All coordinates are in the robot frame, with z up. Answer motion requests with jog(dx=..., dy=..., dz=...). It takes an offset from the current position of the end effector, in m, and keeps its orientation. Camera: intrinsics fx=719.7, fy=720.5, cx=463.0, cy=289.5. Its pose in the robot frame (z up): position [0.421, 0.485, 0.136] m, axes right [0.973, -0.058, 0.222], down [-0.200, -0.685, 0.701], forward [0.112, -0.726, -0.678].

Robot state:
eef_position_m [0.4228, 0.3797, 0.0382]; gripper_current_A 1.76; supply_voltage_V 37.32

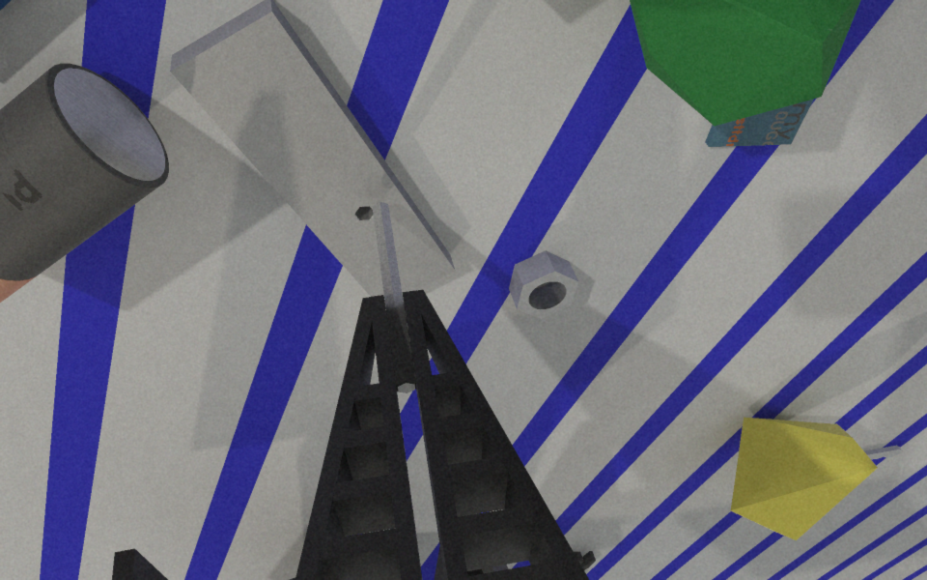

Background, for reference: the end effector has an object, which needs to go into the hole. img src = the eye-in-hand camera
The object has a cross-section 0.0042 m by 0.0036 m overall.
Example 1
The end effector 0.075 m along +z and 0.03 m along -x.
jog(dx=-0.0300, dy=0.0000, dz=0.0750)
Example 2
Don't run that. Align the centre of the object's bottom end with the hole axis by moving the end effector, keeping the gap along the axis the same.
jog(dx=-0.0037, dy=-0.0036, dz=0.0000)
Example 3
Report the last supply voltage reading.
37.32 V
